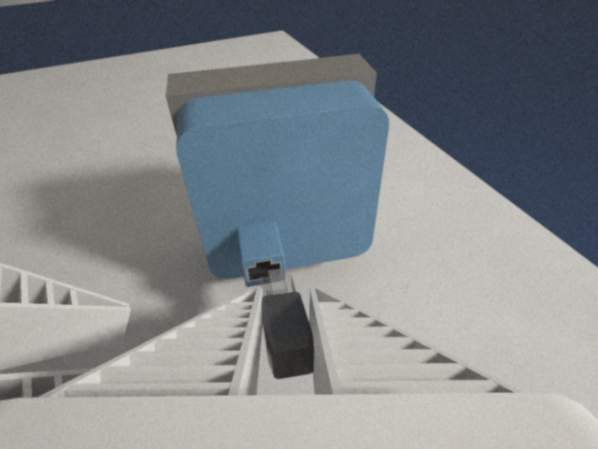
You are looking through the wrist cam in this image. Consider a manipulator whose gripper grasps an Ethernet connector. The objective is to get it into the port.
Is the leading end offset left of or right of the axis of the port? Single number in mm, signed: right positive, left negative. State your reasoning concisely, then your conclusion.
Leading end at [275, 281], port at [264, 271]
Gap along the axis ≈ 2.5 mm
Pushed straight in, it lands at [274, 276]
Its miss has a component of 9.1 px right
Scale that way ≈ 2.67 px/mm
Offset = 9.1 / 2.67 = 3.4 mm
=> 3.4
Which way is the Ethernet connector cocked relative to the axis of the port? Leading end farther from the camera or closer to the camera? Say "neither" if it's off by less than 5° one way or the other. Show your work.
If it were straight, the Ethernet connector would be seen about 51° from end-on
It's seen about 35° from end-on
Its tail end leans 51 - 35 = 16° closer to the camera, so its leading end points farther from the camera
=> Farther
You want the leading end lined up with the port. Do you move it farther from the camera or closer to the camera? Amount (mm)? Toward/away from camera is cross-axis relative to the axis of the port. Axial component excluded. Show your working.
Leading end at [275, 281], port at [264, 271]
Gap along the axis ≈ 2.5 mm
Pushed straight in, it lands at [274, 276]
Its miss has a component of 6.9 px farther from the camera
Scale that way ≈ 1.74 px/mm
Offset = 6.9 / 1.74 = 4.0 mm
=> Closer, 4.0 mm
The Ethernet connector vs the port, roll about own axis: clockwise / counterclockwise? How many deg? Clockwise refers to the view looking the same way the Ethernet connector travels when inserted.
Clockwise, 3°
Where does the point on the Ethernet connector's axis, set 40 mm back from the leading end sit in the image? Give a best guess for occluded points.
[293, 361]
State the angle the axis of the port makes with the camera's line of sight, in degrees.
49°
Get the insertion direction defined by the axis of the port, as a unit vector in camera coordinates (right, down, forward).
[-0.20, -0.66, 0.73]
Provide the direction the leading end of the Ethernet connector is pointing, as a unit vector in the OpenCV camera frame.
[-0.18, -0.43, 0.89]
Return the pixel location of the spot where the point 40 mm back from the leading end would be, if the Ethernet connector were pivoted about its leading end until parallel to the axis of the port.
[297, 384]
